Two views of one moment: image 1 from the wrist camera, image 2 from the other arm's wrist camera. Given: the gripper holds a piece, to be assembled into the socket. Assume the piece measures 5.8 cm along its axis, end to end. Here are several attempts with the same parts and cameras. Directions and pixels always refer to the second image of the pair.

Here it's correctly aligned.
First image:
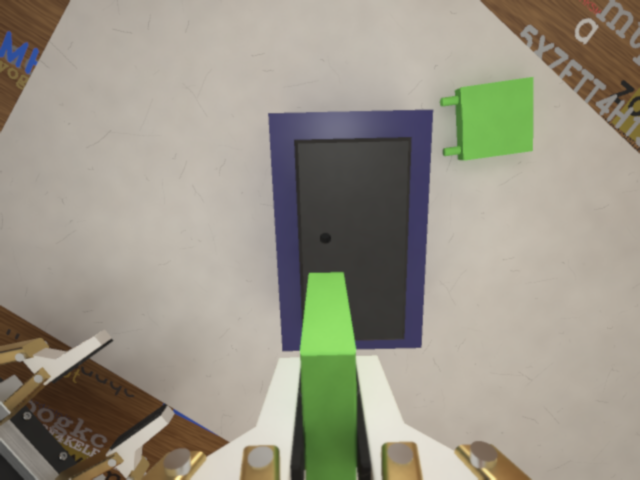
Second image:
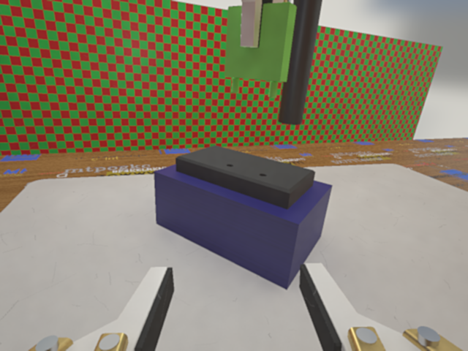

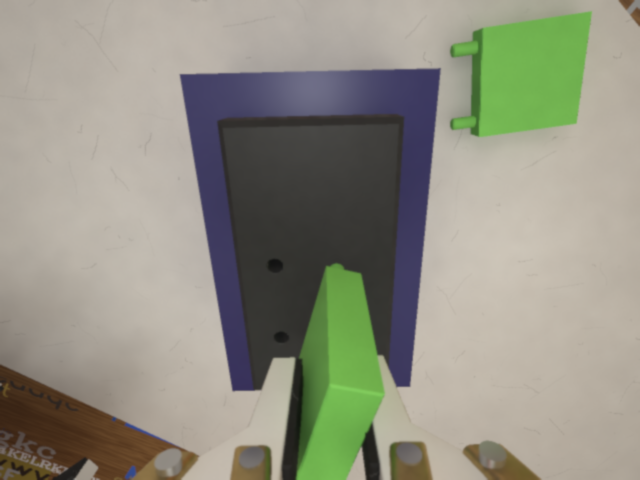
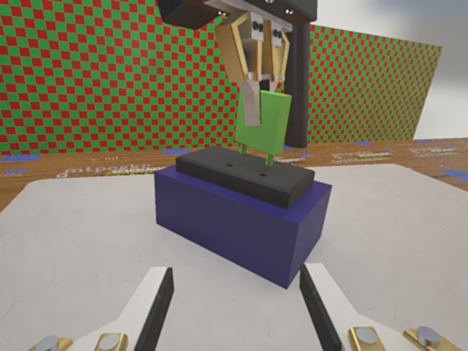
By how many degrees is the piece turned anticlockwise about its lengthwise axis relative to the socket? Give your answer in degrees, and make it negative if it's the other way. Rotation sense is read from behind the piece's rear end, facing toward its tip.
-16

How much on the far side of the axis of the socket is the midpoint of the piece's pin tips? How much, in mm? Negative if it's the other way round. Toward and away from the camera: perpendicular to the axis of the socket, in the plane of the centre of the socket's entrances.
16.3

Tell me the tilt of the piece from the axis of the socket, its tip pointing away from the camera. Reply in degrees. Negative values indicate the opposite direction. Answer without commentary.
1

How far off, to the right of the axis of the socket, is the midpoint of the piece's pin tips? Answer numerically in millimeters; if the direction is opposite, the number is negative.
7.2

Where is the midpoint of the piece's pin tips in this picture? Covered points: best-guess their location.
(255, 159)

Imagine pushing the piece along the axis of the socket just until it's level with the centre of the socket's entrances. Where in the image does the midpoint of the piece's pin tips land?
(254, 164)

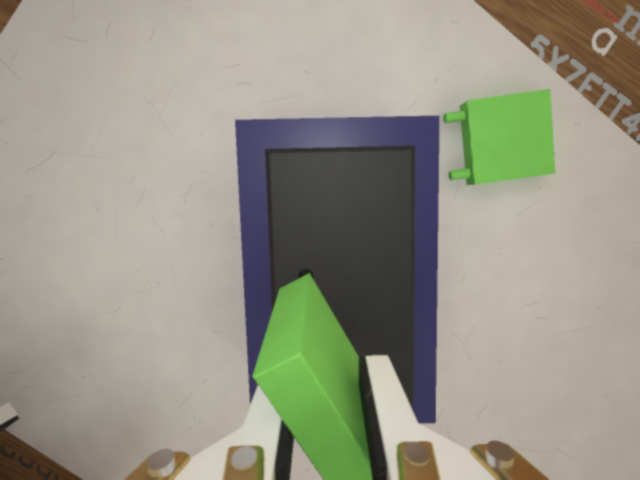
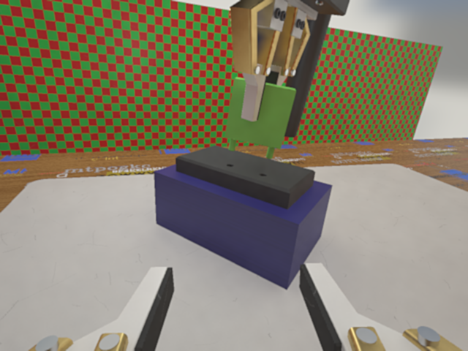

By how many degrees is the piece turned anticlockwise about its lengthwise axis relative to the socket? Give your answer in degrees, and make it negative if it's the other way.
27

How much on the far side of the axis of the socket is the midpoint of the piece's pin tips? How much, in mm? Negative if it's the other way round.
8.0

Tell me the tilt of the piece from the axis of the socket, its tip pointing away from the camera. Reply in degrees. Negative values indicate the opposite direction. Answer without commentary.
4

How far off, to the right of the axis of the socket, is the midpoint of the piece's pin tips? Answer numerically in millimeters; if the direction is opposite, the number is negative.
2.3

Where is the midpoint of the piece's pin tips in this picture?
(250, 154)

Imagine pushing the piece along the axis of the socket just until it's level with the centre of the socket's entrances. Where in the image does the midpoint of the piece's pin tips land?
(249, 167)

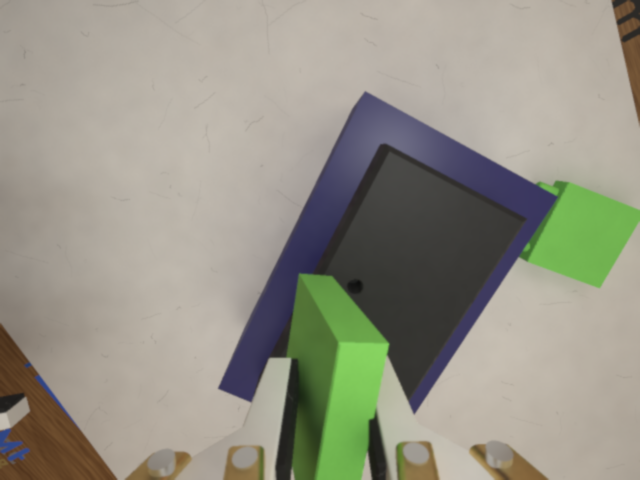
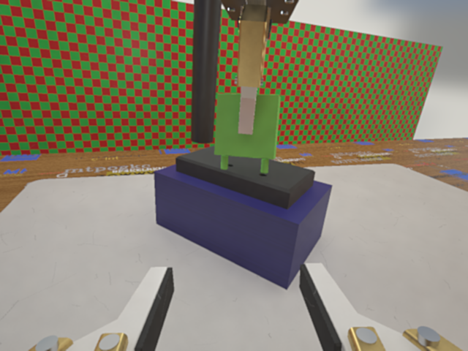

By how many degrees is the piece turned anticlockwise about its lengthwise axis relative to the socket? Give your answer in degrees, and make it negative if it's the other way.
17

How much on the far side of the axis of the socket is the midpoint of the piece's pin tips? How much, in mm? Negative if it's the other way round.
-13.4

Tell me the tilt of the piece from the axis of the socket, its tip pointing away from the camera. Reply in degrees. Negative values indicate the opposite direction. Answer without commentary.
-14

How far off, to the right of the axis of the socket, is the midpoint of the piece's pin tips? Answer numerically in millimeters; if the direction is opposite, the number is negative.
-1.7

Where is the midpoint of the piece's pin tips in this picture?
(243, 171)

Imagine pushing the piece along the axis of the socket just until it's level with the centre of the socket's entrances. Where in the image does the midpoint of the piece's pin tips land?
(243, 175)

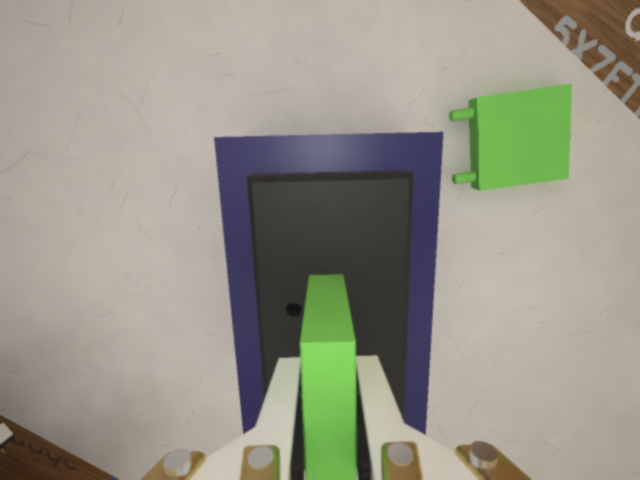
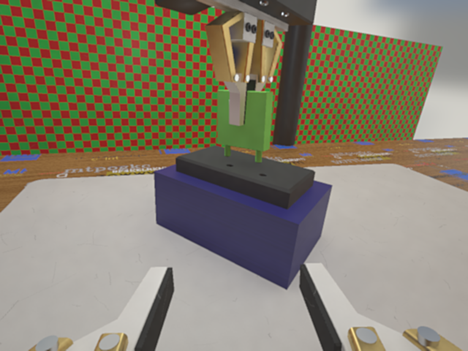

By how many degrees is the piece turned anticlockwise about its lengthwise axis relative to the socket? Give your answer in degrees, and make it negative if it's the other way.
0

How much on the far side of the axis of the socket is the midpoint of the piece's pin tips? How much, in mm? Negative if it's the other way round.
16.8

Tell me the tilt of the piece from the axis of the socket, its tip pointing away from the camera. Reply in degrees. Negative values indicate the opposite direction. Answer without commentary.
-2

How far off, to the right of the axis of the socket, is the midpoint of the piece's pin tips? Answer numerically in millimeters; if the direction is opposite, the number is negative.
-3.9

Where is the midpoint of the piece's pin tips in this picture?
(242, 159)

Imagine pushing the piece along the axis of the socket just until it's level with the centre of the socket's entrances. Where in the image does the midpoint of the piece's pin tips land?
(242, 163)
